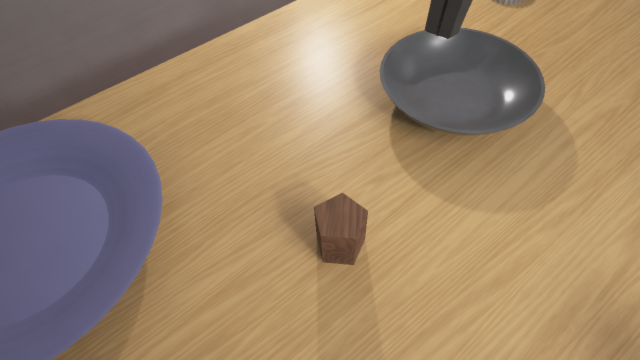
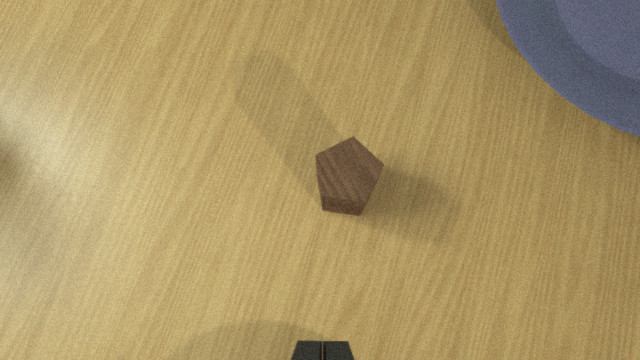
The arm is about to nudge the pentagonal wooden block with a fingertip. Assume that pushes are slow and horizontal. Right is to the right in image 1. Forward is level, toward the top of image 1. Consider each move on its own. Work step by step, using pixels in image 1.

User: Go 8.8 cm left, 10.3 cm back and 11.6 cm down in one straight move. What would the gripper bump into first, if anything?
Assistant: Path of the gripper's tip: (440, 33) to (290, 298)
Height above the table: 12.5 cm to 1.0 cm
After 13.2 cm, a finger hits the pentagonal wooden block at (331, 231).
Answer: The pentagonal wooden block

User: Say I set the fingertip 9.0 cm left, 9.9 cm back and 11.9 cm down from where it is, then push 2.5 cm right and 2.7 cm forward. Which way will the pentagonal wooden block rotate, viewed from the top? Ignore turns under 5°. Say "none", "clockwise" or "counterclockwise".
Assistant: Center of mass: (340, 231)
Path: (287, 294) to (326, 254)
The line of the push goes through the center of mass.
That leaves almost no lever to turn it.
Answer: none
